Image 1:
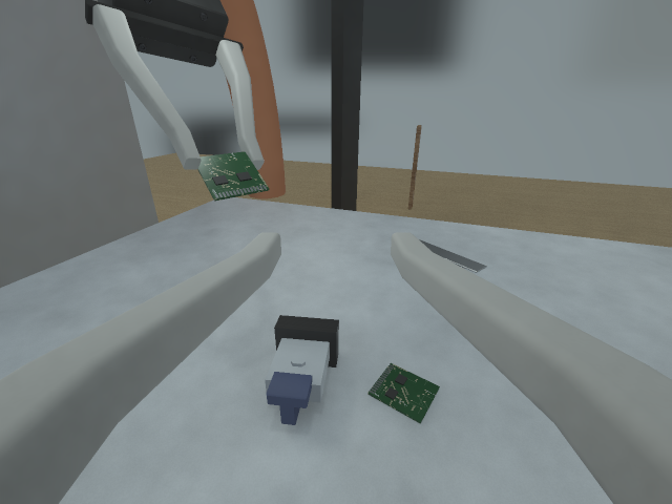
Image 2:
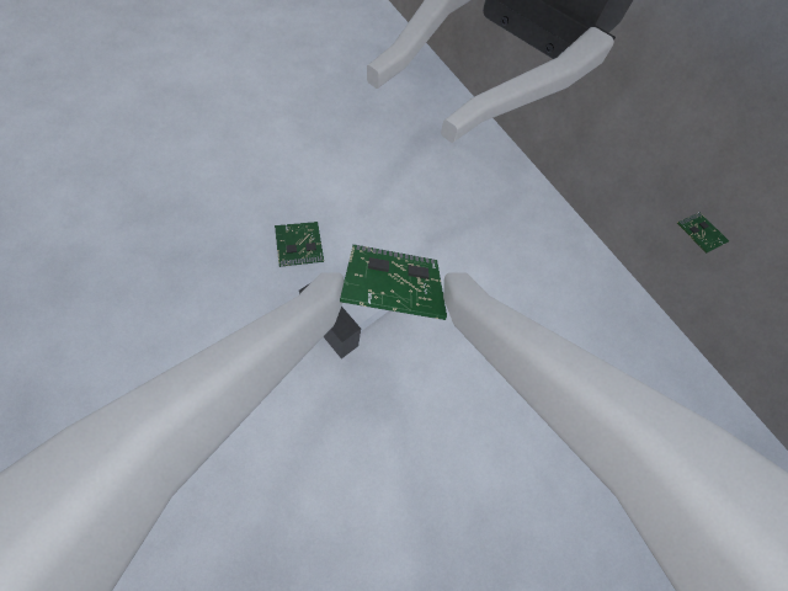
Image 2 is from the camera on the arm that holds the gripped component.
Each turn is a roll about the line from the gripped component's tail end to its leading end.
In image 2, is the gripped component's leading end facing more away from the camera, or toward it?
away

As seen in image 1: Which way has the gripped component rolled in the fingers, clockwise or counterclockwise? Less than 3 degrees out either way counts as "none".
counterclockwise

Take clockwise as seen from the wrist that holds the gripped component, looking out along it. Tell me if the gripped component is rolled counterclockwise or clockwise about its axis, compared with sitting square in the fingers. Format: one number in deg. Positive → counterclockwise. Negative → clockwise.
-11

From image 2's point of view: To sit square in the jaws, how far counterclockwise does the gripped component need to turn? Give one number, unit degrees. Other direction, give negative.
11

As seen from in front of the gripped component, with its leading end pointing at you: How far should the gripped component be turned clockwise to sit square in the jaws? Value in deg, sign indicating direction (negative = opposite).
11
